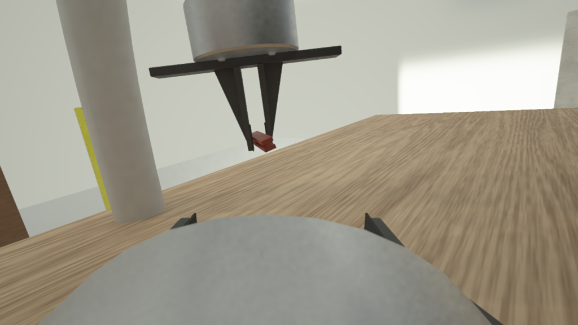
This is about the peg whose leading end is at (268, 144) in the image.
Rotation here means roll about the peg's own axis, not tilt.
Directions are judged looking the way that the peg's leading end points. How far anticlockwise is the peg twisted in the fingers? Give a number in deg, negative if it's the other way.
-14
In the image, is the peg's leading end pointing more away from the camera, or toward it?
toward
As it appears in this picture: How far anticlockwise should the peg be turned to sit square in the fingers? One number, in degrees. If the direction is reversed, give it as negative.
-14
